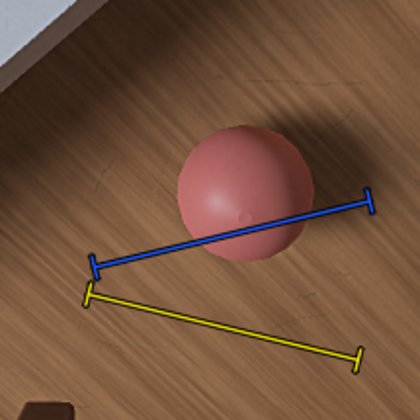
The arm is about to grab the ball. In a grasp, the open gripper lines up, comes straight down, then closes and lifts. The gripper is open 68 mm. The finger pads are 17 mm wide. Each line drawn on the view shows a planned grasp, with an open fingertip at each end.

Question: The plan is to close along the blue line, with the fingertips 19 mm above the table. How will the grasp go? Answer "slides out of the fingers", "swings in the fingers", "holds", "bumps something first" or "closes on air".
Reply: holds
